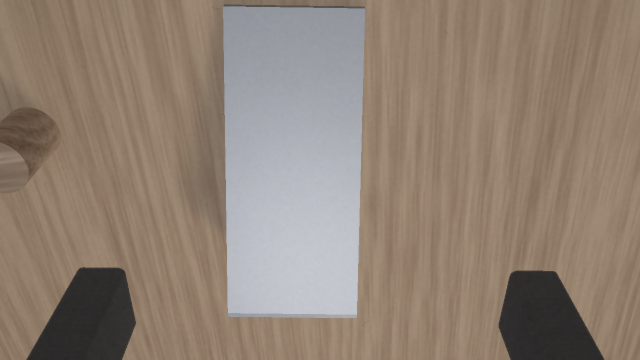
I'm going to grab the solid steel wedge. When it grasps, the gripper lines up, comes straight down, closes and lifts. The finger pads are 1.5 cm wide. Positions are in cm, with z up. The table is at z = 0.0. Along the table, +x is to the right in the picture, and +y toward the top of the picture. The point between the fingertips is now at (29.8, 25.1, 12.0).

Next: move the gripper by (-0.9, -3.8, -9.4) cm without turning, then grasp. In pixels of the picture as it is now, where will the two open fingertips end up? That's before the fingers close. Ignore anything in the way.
(193, 210) and (402, 212)

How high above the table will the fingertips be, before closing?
2.6 cm

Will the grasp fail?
No

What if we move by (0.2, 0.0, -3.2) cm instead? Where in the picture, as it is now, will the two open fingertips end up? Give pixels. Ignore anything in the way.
(171, 218) and (478, 220)

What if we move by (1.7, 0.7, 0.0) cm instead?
(204, 273) and (586, 276)
